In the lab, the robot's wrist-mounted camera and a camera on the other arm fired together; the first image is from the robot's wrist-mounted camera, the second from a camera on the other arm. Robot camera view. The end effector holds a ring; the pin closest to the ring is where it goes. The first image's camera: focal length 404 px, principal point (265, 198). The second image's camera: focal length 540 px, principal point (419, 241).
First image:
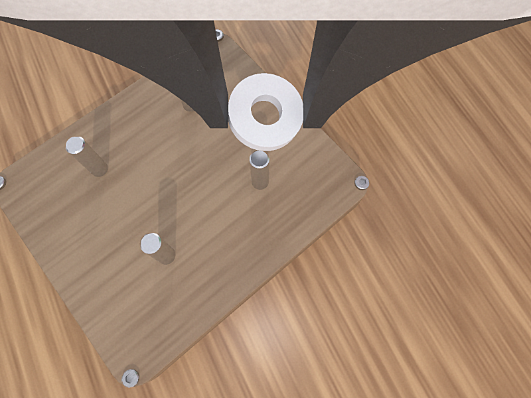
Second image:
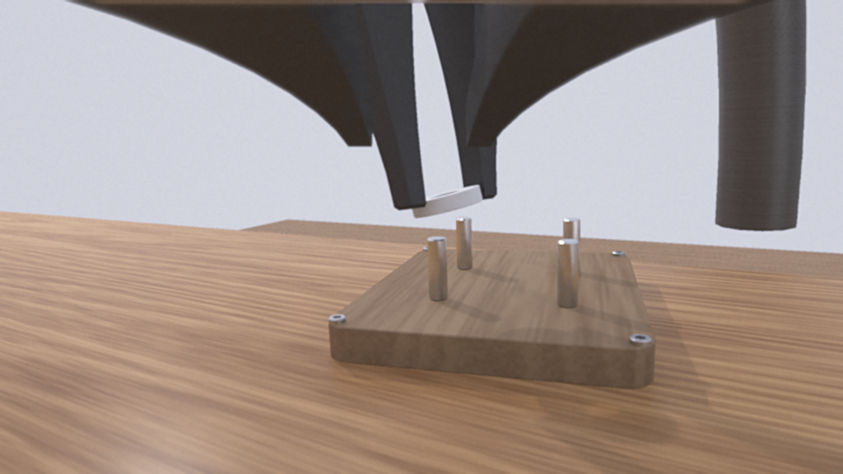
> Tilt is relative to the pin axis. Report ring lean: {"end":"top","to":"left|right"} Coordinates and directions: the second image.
{"end":"top","to":"left"}
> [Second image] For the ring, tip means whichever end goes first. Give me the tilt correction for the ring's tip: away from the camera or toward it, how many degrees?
Away from the camera, 3°
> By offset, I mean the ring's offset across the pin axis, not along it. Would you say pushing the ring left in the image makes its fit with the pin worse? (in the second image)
No
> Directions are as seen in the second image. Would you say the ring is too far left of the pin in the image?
No
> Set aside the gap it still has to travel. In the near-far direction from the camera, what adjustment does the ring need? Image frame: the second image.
Move it farther from the camera.
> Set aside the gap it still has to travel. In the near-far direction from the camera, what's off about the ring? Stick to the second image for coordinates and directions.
It's too near the camera.
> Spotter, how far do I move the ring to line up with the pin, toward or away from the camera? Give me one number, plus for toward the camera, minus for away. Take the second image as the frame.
-11.1 mm
